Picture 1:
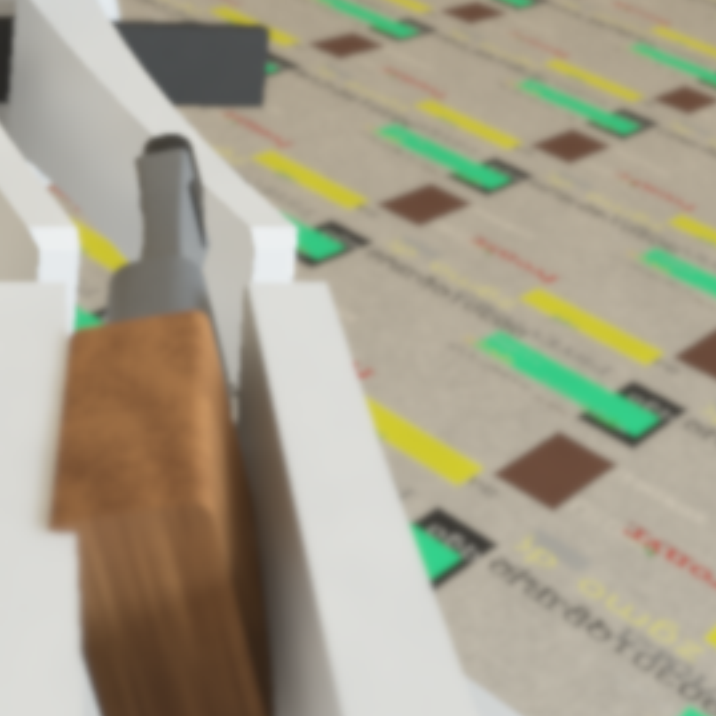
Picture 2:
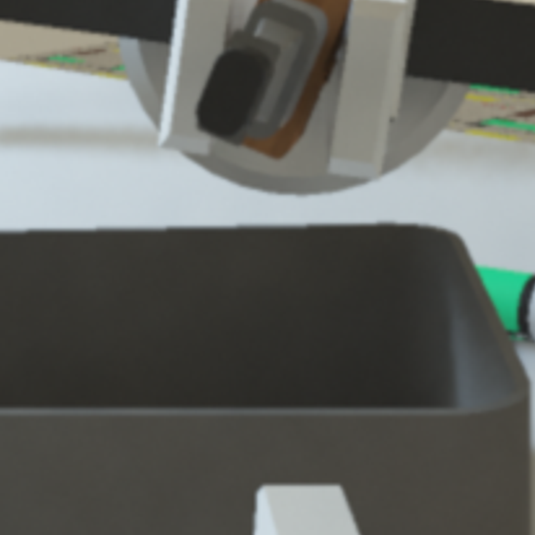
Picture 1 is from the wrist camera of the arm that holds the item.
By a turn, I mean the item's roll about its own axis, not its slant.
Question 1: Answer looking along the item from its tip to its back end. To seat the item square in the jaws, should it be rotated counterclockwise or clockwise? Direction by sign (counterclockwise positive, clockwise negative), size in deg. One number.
14.2

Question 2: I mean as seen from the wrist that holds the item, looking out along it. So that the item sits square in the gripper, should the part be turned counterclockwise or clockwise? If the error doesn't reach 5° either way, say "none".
Clockwise

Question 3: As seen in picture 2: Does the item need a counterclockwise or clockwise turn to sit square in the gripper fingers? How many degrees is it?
14.2° counterclockwise
